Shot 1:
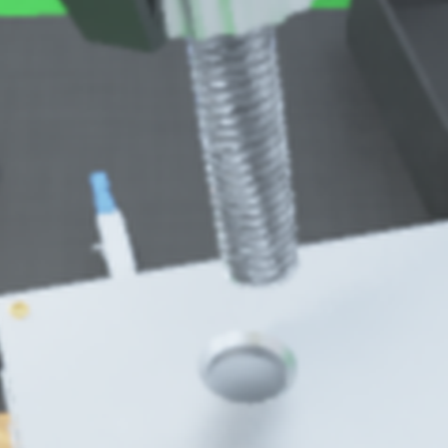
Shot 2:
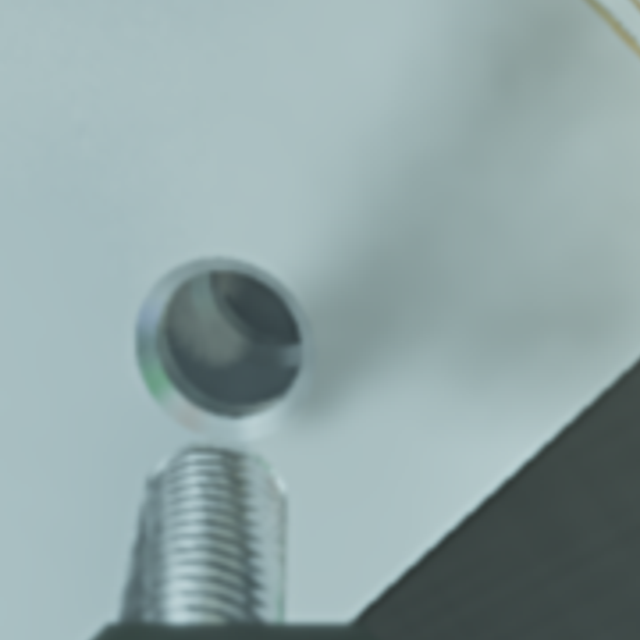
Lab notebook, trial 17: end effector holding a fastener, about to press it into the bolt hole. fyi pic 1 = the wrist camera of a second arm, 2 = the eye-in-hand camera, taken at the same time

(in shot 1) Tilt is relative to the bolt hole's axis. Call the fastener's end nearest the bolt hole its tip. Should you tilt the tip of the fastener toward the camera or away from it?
away

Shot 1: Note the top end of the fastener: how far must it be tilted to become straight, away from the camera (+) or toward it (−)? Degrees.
-6.8°

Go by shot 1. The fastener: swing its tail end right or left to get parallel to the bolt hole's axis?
Right

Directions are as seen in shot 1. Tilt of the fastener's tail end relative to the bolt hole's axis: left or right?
Left

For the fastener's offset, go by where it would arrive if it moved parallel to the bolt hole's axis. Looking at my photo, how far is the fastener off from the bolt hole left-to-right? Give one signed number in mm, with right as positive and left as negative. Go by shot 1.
+2 mm

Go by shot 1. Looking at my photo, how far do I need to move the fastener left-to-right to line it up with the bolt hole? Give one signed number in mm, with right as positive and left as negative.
-2 mm

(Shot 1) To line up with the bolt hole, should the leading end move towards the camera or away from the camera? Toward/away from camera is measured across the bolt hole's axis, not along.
Towards

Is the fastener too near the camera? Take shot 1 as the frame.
No
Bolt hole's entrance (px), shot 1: [247, 366]
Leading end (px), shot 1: [261, 268]
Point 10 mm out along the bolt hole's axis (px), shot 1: [249, 334]
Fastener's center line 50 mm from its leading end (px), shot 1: [231, 48]
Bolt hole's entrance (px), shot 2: [224, 352]
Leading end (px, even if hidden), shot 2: [215, 505]
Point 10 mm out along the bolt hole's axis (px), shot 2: [201, 386]
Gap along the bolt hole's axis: 20 mm
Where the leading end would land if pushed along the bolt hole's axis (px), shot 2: [257, 431]
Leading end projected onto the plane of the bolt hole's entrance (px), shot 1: [257, 334]
